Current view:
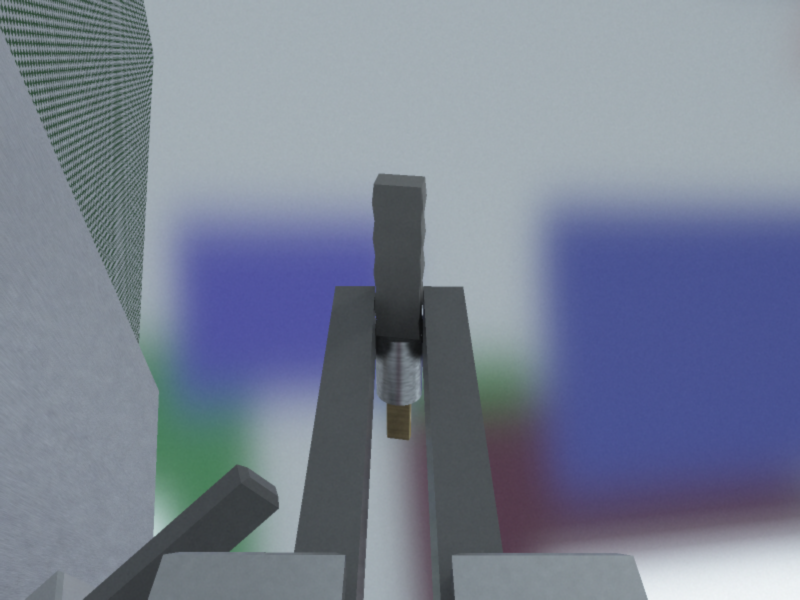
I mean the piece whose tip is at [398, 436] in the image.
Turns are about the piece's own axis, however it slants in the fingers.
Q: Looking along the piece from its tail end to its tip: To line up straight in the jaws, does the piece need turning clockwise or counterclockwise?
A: counterclockwise

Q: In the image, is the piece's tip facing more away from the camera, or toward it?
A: away

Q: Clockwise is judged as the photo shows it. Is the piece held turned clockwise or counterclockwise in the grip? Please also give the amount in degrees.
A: 9.4 degrees clockwise

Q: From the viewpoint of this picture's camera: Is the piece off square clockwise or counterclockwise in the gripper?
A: clockwise
